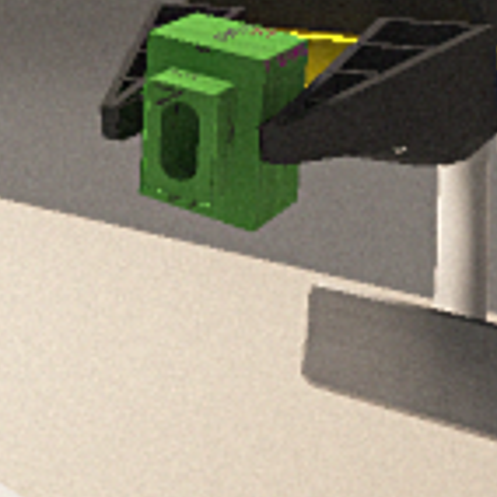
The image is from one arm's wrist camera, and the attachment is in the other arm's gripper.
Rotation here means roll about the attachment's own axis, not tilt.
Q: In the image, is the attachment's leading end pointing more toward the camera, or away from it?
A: Toward
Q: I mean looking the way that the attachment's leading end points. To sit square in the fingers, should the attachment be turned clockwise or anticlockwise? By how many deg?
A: Clockwise, 8.6°
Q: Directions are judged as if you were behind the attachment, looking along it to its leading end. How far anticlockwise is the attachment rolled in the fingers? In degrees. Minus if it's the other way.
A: 8.6
